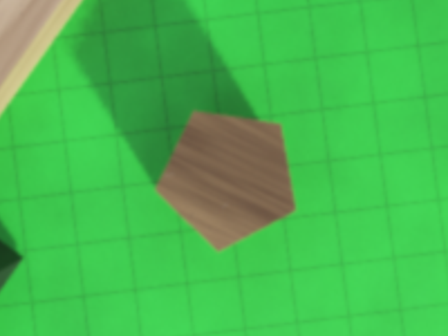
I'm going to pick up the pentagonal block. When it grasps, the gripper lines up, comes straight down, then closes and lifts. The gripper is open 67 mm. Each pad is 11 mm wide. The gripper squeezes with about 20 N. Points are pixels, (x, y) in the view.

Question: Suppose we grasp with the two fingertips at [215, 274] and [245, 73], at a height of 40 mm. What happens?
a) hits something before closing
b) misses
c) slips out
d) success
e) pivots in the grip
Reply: b
